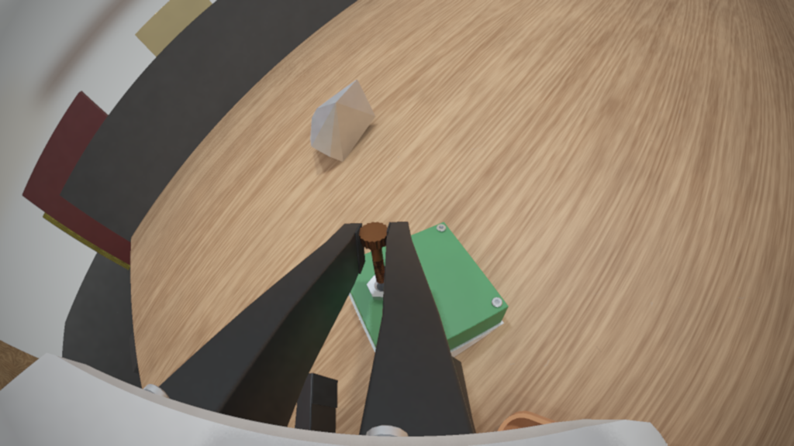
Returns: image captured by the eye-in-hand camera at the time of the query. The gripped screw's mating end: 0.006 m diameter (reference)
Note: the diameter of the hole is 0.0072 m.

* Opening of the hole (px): [382, 284]
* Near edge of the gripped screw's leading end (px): [381, 283]
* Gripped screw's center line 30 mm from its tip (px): [375, 241]
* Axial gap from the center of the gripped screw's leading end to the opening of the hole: 14.9 mm

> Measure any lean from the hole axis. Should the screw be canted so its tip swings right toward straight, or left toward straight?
Right
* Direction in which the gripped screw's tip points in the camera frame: [0.06, 0.76, 0.65]
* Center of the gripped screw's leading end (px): [381, 279]

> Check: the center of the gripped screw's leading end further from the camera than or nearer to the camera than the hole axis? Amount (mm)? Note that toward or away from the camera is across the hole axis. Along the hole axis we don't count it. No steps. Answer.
Nearer, 5.8 mm

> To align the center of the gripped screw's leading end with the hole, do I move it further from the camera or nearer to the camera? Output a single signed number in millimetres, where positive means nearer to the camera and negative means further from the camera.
-5.8
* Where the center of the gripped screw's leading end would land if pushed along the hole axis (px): [383, 293]
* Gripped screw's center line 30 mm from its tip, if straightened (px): [374, 246]

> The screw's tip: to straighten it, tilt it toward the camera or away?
Away, by 7.0°.
